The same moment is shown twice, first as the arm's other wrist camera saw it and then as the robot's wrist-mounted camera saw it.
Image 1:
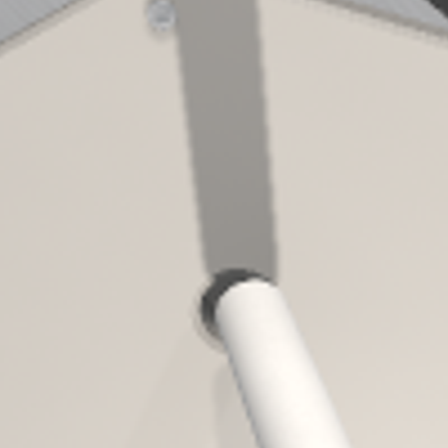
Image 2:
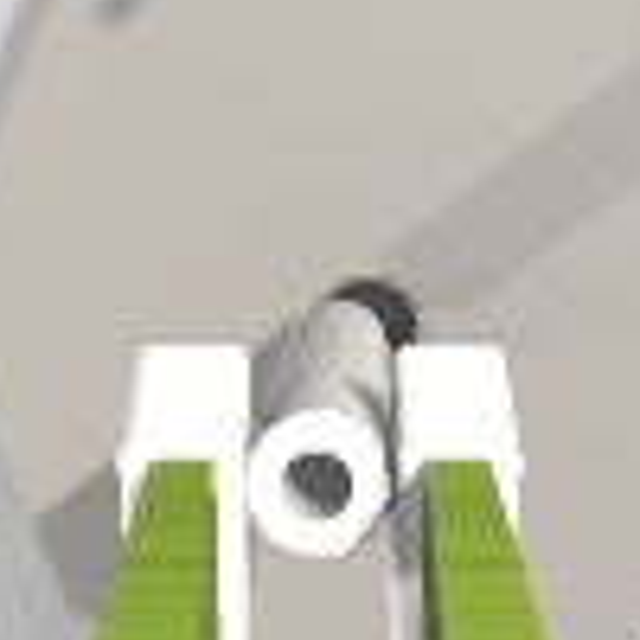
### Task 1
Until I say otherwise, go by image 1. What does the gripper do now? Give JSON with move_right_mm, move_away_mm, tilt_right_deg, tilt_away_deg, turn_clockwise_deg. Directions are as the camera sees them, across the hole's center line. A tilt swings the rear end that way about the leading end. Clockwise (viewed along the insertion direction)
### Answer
{"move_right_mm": -2.0, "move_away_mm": 2.4, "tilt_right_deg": -12, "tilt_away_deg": -8, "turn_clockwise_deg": 0}
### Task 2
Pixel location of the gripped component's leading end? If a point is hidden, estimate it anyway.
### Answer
(252, 313)
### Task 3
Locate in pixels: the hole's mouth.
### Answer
(238, 313)
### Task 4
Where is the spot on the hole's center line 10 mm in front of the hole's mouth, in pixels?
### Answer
(236, 337)
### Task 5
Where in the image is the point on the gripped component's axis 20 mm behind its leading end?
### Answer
(280, 384)
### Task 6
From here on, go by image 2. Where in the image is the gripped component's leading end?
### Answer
(339, 347)
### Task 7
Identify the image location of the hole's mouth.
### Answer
(367, 331)
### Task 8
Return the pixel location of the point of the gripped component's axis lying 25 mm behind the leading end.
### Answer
(334, 375)
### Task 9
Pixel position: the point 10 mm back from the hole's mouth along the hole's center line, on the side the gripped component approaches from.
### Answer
(366, 362)
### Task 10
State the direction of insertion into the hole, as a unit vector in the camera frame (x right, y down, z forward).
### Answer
[0.03, -0.42, 0.91]
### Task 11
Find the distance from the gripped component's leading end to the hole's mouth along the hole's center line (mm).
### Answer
6.7
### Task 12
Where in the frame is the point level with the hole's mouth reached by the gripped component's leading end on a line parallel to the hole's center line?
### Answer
(340, 327)
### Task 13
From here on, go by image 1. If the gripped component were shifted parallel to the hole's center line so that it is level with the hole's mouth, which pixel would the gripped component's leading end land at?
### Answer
(252, 298)
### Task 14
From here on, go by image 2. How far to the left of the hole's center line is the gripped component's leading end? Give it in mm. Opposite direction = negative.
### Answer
+3.1
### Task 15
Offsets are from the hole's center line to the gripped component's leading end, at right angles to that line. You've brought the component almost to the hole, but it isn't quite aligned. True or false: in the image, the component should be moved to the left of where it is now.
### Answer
False
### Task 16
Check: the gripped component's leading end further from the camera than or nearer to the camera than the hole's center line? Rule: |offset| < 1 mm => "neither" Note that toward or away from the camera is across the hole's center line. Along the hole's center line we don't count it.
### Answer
neither
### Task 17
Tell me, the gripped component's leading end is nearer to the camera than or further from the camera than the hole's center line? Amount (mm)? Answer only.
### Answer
0.3 mm nearer
